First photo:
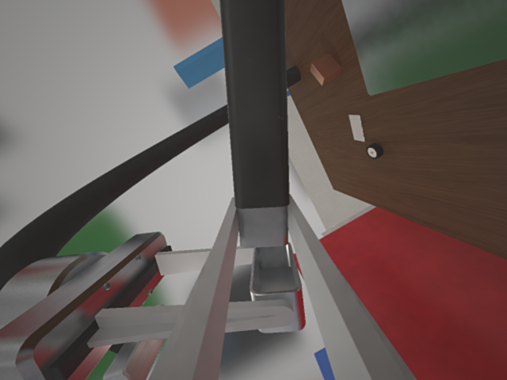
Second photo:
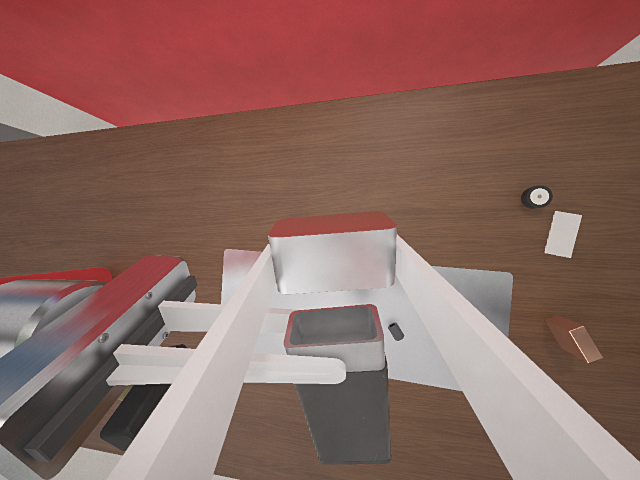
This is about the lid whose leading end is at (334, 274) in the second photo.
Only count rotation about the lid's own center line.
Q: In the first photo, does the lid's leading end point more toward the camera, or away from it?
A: toward
